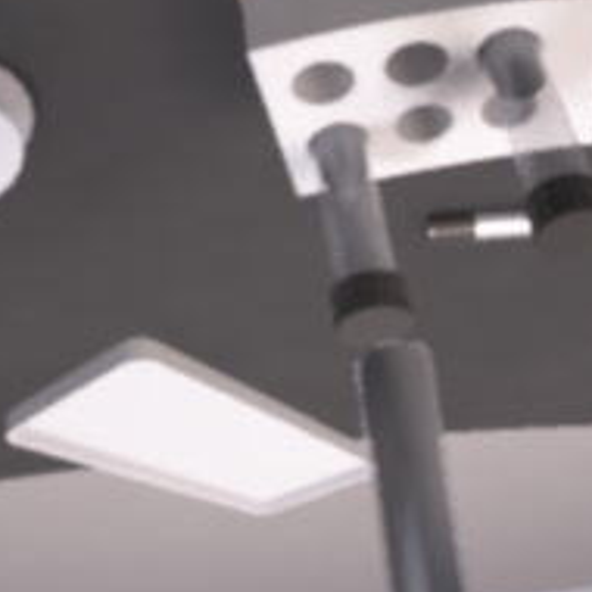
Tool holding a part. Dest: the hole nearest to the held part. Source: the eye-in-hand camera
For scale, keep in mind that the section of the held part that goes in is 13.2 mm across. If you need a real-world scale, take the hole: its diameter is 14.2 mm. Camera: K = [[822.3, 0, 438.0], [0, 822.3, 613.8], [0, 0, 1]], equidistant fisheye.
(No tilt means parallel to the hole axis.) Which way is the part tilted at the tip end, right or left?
Right
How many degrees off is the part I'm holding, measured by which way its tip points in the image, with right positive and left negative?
3°
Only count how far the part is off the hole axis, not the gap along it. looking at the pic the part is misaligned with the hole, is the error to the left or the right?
to the right
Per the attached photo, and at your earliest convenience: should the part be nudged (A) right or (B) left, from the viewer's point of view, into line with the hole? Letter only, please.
B
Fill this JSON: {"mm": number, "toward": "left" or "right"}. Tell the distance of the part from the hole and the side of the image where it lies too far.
{"mm": 2.8, "toward": "right"}
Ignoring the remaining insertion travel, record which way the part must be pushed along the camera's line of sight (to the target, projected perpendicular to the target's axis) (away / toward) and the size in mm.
Away, 1.8 mm
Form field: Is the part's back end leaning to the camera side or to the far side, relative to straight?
The back end leans 4° to the far side.
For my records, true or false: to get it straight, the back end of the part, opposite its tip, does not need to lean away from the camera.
True
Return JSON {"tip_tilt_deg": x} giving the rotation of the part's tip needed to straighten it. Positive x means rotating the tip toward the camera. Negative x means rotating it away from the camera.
{"tip_tilt_deg": -4}
